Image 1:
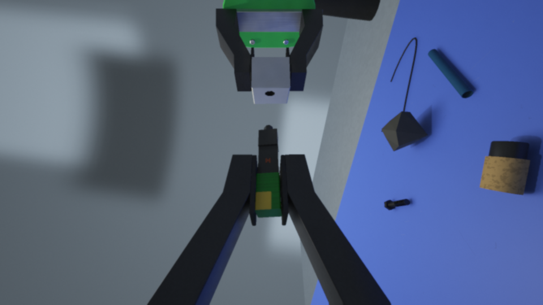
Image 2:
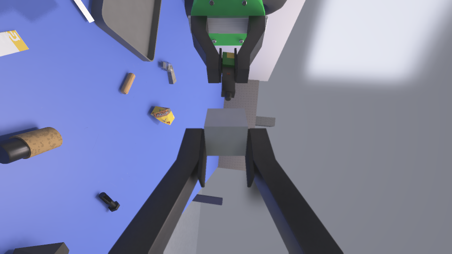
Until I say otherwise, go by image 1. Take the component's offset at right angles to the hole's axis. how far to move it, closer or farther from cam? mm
farther, 2.4 mm
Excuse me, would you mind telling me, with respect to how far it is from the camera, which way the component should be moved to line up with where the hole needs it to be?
Farther from the camera
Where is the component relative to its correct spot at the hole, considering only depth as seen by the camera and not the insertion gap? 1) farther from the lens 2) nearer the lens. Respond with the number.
2
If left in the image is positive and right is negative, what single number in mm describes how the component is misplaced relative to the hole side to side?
+1.1 mm
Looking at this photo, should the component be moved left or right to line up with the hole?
It should be moved right.
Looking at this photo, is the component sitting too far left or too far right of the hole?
It's sitting too far left.
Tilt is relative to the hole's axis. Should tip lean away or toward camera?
toward
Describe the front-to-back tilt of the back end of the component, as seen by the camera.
Leaning toward the camera
